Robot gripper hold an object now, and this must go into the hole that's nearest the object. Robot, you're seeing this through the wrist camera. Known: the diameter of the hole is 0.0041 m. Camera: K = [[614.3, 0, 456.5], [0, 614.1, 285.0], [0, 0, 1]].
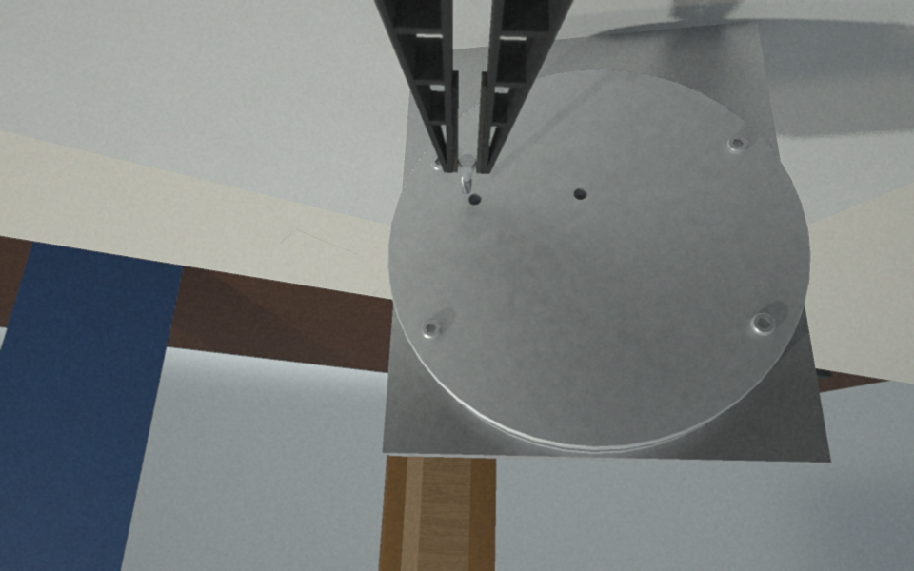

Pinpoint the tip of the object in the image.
(466,190)

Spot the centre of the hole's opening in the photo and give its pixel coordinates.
(474,199)

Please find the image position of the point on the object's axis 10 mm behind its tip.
(466,173)

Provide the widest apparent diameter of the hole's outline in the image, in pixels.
13 px

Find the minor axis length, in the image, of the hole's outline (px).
12 px

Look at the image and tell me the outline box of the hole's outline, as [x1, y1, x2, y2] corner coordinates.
[468, 193, 481, 205]

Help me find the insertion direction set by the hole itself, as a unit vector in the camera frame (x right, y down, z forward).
[0.17, 0.35, 0.92]

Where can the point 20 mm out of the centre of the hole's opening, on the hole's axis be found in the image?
(464,164)

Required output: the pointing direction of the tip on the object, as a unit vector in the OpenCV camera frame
[0.00, 0.35, 0.94]

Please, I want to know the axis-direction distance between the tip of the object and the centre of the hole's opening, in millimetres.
3 mm

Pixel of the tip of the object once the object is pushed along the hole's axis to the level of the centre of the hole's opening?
(467,195)

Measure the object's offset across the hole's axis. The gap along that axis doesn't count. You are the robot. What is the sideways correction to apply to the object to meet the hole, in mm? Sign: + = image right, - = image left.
+2 mm

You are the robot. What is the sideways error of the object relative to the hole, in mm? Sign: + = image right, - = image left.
-2 mm

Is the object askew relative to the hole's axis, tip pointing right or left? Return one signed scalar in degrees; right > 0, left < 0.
-9.6

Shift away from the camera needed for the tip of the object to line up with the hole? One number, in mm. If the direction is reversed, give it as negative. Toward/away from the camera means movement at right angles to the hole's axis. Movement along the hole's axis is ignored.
-2

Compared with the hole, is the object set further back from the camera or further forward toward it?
Further back

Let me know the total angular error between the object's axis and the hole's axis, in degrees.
10.0°
